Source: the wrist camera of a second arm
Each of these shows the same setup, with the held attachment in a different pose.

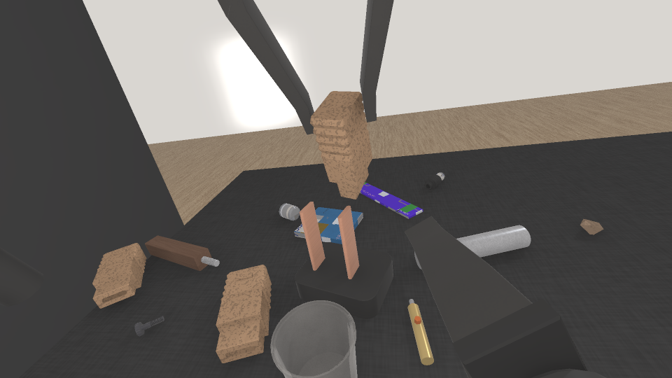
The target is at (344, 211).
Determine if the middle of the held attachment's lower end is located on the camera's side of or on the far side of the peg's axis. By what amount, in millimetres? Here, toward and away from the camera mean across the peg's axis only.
31.2 mm to the far side
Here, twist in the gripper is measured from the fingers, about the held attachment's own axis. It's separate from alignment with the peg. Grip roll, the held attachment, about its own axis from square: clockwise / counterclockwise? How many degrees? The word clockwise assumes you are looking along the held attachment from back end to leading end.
27.1 degrees clockwise
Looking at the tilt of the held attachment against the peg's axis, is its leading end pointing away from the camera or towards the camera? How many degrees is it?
19.9 degrees away
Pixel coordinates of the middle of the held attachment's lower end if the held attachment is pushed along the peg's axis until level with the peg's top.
(356, 193)
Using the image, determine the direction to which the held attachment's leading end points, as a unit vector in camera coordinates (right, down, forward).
[0.21, 0.68, 0.71]
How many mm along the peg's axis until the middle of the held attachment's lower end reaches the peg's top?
8.3 mm

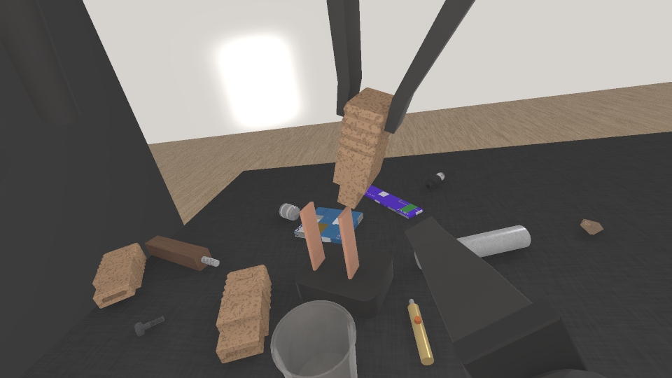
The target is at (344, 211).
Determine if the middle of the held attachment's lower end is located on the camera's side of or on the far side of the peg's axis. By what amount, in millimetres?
8.4 mm to the far side
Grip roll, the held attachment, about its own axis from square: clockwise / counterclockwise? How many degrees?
0.0 degrees
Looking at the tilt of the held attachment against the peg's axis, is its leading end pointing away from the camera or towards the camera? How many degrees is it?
15.6 degrees away
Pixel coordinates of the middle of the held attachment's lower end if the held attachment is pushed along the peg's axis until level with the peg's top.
(354, 205)
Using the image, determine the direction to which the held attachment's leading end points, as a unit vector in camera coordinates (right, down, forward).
[-0.12, 0.75, 0.64]
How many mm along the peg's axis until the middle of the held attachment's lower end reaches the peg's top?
10.5 mm

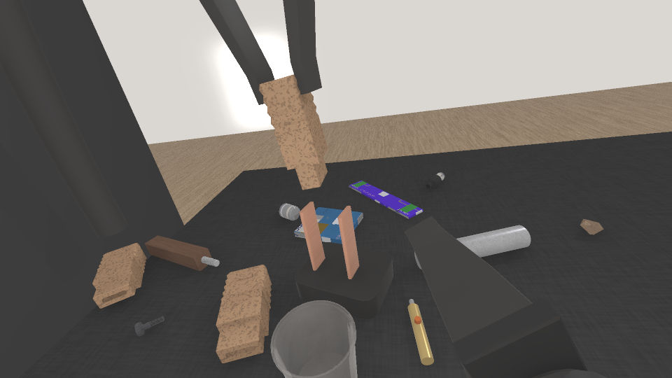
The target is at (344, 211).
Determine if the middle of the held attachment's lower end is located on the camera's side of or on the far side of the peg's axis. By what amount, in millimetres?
15.5 mm to the far side
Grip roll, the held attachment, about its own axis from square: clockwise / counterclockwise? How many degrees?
18.0 degrees counterclockwise
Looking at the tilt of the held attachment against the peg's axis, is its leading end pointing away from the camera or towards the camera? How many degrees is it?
2.7 degrees towards
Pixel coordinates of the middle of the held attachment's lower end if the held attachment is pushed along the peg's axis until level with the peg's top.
(320, 207)
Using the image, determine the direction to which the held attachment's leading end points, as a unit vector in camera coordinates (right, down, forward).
[0.25, 0.89, 0.39]
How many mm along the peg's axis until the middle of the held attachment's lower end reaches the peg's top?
26.3 mm

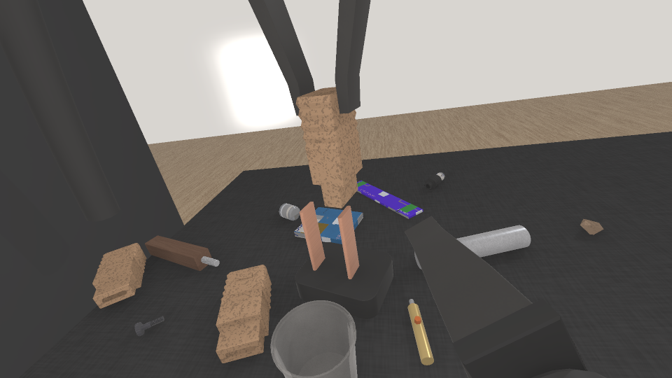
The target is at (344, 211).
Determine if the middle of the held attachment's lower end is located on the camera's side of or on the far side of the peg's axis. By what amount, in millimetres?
0.0 mm
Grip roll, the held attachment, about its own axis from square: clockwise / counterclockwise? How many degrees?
0.0 degrees
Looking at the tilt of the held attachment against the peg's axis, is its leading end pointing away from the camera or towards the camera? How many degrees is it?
0.0 degrees
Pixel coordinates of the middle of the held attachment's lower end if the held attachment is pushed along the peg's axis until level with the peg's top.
(344, 211)
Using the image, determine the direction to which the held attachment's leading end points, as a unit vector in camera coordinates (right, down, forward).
[0.15, 0.89, 0.43]
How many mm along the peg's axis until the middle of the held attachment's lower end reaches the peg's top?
13.6 mm

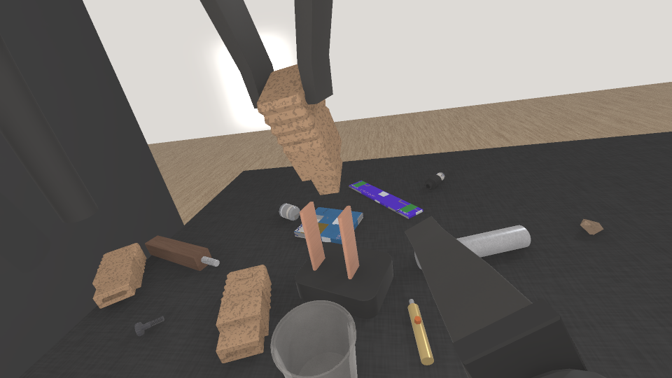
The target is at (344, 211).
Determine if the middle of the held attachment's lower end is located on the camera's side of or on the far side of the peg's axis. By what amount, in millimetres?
2.2 mm to the camera's side
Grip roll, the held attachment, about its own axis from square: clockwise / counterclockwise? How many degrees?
15.5 degrees counterclockwise
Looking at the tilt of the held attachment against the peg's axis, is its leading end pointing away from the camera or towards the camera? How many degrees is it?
21.3 degrees away
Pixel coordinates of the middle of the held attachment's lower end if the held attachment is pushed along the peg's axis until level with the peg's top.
(337, 214)
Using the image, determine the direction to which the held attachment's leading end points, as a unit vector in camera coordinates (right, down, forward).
[0.32, 0.63, 0.71]
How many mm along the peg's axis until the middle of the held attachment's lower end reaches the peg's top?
33.4 mm

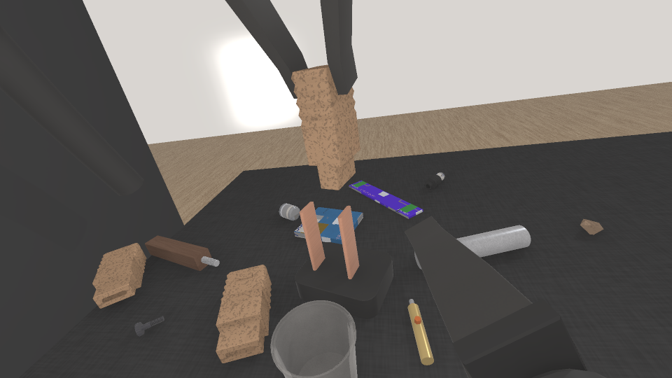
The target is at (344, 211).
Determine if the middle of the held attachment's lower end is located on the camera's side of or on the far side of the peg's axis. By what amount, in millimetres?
0.2 mm to the camera's side
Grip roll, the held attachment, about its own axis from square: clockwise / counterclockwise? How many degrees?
0.2 degrees counterclockwise
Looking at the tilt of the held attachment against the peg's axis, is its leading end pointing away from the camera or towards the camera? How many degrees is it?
0.1 degrees away
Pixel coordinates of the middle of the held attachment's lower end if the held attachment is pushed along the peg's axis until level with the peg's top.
(344, 211)
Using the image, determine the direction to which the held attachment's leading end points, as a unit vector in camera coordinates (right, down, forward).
[0.14, 0.89, 0.43]
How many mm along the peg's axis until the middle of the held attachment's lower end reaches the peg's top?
29.4 mm

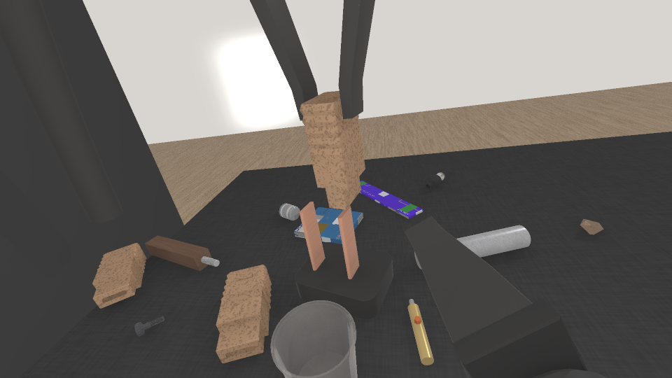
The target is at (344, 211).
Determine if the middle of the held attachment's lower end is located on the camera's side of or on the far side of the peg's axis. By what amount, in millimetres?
5.1 mm to the far side
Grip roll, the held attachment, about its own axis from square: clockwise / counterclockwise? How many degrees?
0.0 degrees
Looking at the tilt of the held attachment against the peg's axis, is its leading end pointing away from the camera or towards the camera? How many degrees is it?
2.8 degrees away
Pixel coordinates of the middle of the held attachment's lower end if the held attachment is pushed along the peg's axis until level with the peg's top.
(347, 208)
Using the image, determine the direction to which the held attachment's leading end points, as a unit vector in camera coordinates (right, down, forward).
[0.16, 0.87, 0.47]
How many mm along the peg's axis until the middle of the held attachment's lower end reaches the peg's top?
9.5 mm

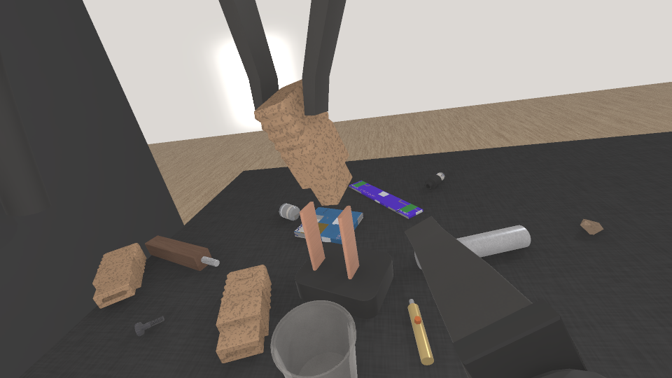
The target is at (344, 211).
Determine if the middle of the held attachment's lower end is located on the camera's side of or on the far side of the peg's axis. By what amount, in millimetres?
4.8 mm to the camera's side
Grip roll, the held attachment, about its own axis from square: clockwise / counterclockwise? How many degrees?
1.1 degrees clockwise
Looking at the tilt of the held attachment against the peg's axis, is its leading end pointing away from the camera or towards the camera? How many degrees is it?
7.1 degrees away
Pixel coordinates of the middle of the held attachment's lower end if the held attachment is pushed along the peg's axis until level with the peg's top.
(341, 215)
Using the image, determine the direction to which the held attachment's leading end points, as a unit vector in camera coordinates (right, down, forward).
[0.43, 0.74, 0.51]
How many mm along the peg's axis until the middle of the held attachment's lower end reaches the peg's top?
22.5 mm
